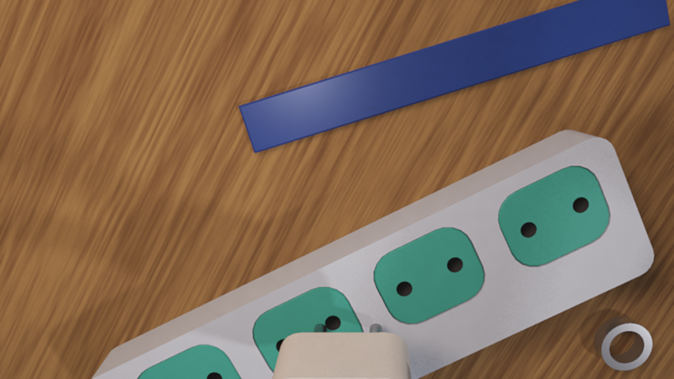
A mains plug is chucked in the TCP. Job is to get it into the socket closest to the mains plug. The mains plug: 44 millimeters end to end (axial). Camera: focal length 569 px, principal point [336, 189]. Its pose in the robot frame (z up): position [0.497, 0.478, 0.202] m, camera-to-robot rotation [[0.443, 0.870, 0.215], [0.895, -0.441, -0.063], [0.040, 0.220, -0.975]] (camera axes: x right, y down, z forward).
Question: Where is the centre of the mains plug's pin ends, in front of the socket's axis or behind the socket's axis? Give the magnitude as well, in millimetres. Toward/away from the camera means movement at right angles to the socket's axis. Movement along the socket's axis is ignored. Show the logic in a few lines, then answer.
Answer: Tip at [348, 328], socket at [308, 334]
Gap along the axis ≈ 1.5 mm
Pushed straight in, it lands at [347, 326]
Its miss has a component of 6.1 px toward the viewer
Scale that way ≈ 2.66 px/mm
Offset = 6.1 / 2.66 = 2.3 mm
=> 2.3 mm in front
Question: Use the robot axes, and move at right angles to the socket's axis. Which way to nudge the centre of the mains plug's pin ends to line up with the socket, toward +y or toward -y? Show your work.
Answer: Move to the right ≈ -13.8 mm, along [0.40, 0.92, 0.00]
Move away from the viewer ≈ 2.3 mm, along [0.92, -0.40, 0.00]
y: -13.8 × 0.92 + 2.3 × -0.4 = -13.6 mm
=> -y
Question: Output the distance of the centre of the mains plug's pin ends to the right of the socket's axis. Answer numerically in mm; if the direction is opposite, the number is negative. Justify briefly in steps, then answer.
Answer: Tip at [348, 328], socket at [308, 334]
Gap along the axis ≈ 1.5 mm
Pushed straight in, it lands at [347, 326]
Its miss has a component of 40.0 px to the right
Scale that way ≈ 2.9 px/mm
Offset = 40.0 / 2.9 = 13.8 mm
=> 13.8
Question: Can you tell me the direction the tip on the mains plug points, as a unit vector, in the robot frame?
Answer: [-0.07, 0.16, -0.99]
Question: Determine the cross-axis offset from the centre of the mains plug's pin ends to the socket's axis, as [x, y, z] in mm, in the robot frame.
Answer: [-3.4, -13.6, 0.0]
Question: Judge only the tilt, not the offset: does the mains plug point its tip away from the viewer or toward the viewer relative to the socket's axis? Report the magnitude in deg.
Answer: 7 degrees toward
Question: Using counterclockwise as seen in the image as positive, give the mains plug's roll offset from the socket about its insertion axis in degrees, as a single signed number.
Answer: -24
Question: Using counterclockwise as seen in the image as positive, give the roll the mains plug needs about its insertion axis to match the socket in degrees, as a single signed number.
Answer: 24
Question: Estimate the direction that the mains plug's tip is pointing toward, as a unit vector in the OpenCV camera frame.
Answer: [0.07, -0.35, 0.93]
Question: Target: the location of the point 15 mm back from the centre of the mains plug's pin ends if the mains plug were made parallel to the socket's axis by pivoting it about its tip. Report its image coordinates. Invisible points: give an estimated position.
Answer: [350, 349]
